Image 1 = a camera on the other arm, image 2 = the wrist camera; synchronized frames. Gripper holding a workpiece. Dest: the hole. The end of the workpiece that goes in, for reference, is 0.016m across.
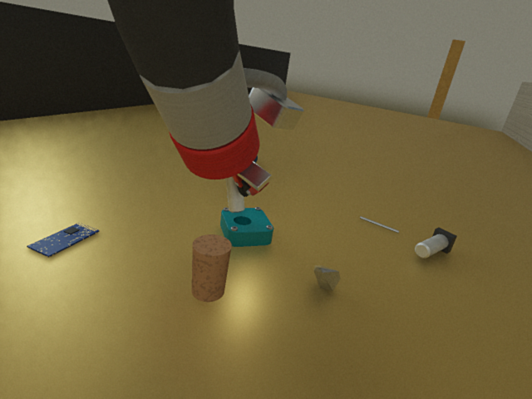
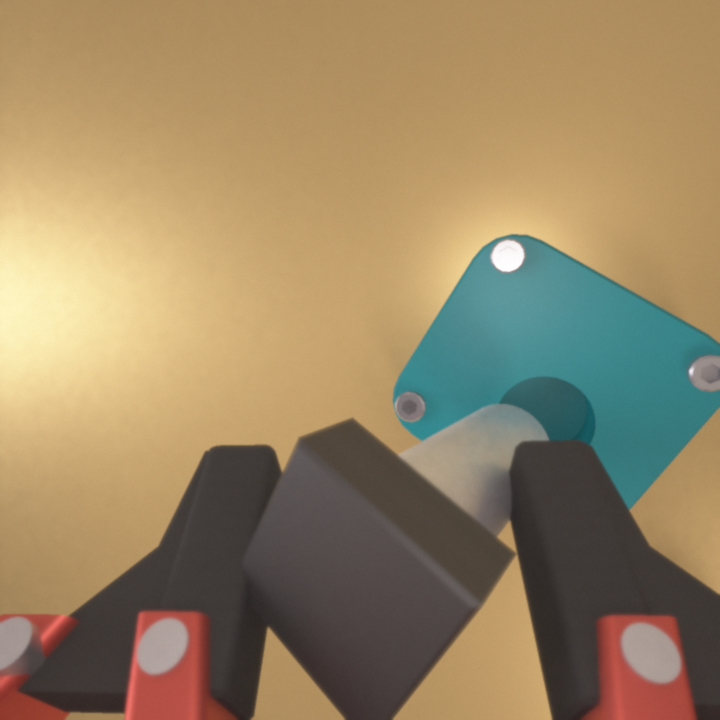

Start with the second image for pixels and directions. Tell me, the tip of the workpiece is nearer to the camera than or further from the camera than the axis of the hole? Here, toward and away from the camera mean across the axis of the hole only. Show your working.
The second image: leading end at (506, 445), hole at (543, 422)
The first image: leading end at (237, 211), hole at (242, 220)
Let g be the gap along the axis, d the offset away from the second image's camera, and s the offset to the right in the second image
s ≈ -7.0 mm
In the second image it looks 2.8 mm out along the axis: 0.27 g + 0.96 d + 0.13 s = 2.8
In the first image it looks 8.7 mm out along the axis: 0.88 g - 0.4 d - 0.26 s = 8.7
Solving: g = 8.5 mm, d = 1.5 mm
Answer: Further
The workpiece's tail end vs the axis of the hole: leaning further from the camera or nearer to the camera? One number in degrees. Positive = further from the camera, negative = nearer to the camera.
-3
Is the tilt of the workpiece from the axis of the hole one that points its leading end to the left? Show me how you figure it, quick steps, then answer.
Leading end at (506, 445)
50 mm back along its center line: (347, 579)
If it were straight, that would be at (503, 632)
The difference has a component of 155.2 px to the left
At about 11.01 px/mm, that's 155.2 / 11.01 = 14.1 mm
Its tail end leans asin(14.1 / 50) = 16° that way, so its leading end points to the right
Answer: No
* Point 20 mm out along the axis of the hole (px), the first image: (244, 202)
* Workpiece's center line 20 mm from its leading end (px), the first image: (235, 191)
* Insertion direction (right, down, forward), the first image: [-0.14, 0.91, 0.39]
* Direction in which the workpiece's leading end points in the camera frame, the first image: [0.07, 0.98, 0.20]
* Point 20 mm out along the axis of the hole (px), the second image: (552, 457)
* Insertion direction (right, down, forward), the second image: [0.30, -0.14, 0.94]
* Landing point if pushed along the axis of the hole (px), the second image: (507, 432)
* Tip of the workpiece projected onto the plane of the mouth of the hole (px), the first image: (236, 218)
